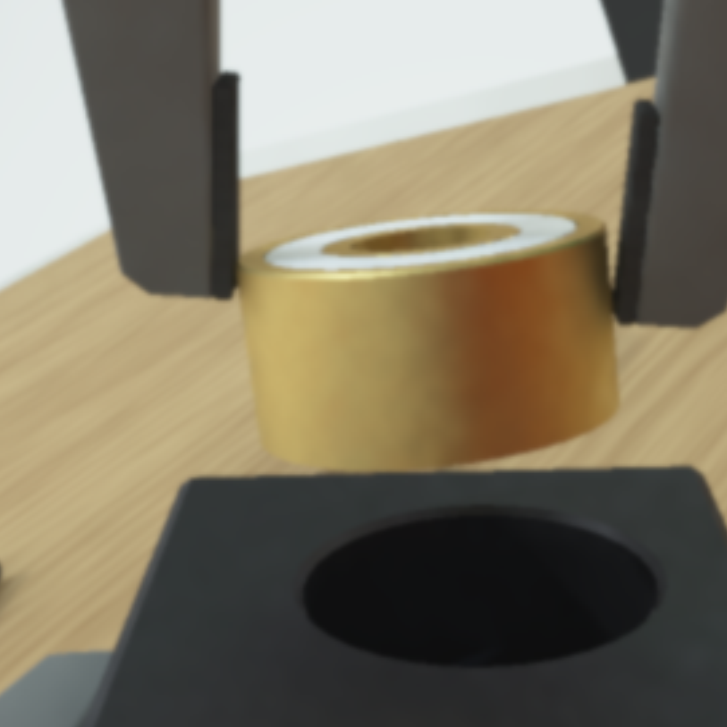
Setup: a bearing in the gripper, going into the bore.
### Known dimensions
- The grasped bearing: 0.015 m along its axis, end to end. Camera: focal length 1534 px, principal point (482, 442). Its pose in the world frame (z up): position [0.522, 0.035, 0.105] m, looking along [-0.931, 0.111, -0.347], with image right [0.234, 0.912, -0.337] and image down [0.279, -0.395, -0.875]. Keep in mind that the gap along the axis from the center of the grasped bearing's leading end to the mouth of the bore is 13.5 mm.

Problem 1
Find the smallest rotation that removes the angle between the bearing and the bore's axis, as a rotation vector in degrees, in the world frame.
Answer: [-4, 5, -2]
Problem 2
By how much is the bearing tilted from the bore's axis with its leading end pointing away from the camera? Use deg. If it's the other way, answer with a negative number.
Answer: -5
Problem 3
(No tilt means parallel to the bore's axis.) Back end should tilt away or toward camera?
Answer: toward
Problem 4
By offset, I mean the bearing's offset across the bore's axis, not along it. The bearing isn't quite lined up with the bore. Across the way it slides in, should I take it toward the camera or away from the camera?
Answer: toward
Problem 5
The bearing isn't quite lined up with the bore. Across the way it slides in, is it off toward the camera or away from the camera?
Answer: away
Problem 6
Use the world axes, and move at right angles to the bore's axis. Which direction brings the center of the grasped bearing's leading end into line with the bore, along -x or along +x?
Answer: +x
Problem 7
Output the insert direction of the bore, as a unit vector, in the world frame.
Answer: [-0.06, -0.32, -0.95]
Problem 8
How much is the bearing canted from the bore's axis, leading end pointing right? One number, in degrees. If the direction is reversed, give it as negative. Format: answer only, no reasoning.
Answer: 5
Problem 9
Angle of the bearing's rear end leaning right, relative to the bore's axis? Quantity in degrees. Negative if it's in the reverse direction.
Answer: -5
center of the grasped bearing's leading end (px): (439, 416)
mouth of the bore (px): (480, 577)
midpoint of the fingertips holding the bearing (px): (425, 303)
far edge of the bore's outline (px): (477, 507)
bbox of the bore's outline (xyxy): [302, 508, 658, 662]
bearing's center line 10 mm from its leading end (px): (426, 295)
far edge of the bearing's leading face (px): (442, 374)
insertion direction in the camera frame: [0.01, 0.94, 0.35]
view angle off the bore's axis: 64 degrees
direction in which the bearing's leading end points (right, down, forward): [0.10, 0.96, 0.27]
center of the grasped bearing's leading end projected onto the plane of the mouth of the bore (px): (443, 566)
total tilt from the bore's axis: 7 degrees
